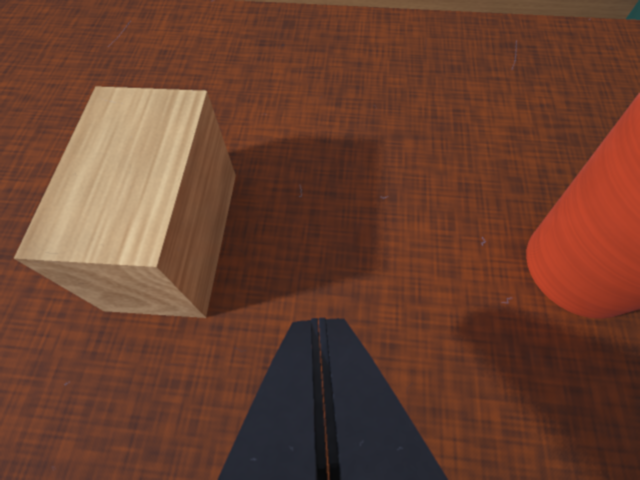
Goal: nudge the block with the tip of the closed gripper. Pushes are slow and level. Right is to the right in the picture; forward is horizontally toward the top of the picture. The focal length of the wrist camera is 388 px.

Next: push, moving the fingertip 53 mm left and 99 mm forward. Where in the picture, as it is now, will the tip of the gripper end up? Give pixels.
[181, 71]

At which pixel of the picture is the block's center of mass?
[152, 206]

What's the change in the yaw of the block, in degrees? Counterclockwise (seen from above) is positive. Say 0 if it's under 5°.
24

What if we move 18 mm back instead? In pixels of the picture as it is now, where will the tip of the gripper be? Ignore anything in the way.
[318, 406]
